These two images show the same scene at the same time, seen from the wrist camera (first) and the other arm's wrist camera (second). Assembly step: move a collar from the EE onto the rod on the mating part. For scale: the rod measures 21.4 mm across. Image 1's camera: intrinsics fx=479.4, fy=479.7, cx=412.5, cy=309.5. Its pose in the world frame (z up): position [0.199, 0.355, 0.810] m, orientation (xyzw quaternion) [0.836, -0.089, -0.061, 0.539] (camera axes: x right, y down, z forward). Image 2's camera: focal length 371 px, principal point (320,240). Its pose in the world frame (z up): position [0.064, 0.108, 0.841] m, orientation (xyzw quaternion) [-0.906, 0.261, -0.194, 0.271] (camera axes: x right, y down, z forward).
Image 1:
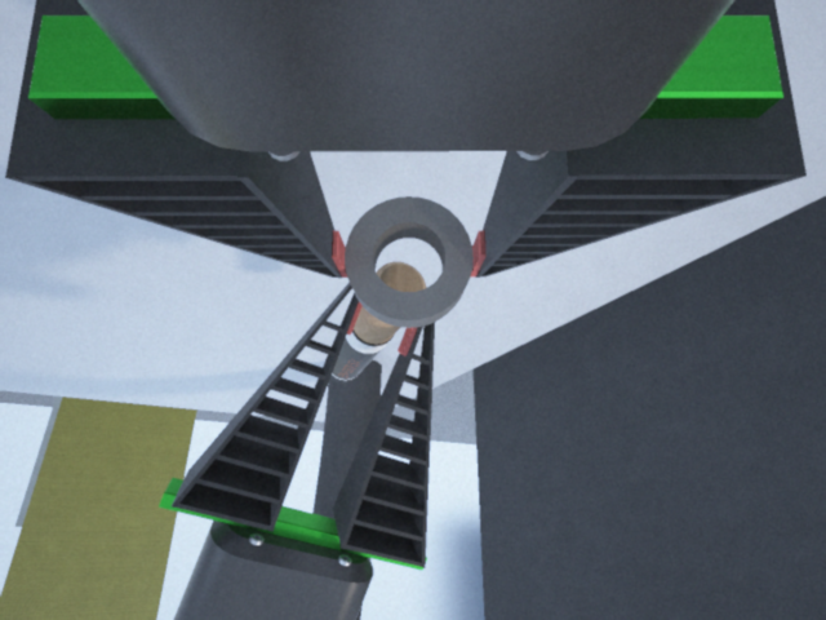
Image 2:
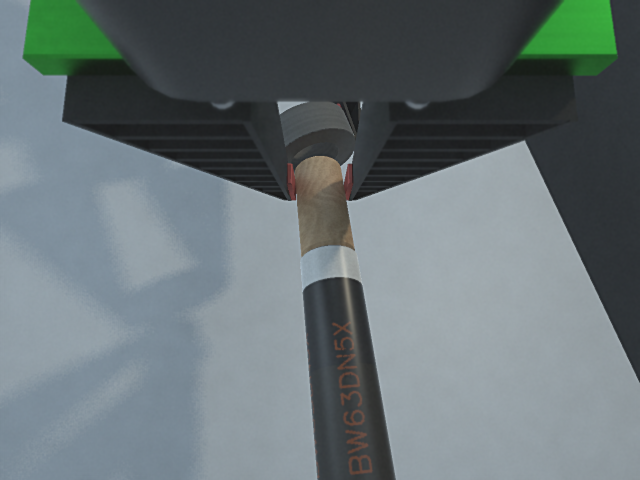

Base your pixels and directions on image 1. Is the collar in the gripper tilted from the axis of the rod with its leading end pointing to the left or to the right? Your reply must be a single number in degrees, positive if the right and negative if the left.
+17
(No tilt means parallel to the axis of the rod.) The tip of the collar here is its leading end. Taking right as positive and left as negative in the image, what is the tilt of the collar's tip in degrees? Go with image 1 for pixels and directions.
17°
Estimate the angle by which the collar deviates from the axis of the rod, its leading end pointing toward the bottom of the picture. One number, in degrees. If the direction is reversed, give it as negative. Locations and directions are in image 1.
-9
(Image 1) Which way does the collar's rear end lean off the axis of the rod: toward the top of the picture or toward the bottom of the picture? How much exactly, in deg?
Down, 9°
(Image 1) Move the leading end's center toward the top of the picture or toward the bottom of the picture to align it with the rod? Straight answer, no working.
Down
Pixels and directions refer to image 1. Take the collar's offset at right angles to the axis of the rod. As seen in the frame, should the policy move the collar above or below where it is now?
Below
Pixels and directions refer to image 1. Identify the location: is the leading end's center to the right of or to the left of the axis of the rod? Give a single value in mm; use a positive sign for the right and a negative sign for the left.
+0.1
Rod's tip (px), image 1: (401,285)
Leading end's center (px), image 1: (409,269)
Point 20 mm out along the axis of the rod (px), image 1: (417,263)
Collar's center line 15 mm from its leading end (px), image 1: (408,257)
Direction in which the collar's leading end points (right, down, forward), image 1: [-0.01, 0.20, 0.98]
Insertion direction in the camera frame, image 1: [-0.30, 0.33, 0.90]
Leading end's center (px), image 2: (314,158)
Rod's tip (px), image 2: (317,169)
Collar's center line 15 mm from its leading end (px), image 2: (304,132)
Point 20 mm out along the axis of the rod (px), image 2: (313,139)
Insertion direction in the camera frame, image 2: [0.10, 0.85, -0.53]
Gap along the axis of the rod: 9.4 mm
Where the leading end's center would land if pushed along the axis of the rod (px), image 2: (316,172)
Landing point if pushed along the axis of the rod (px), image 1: (401,279)
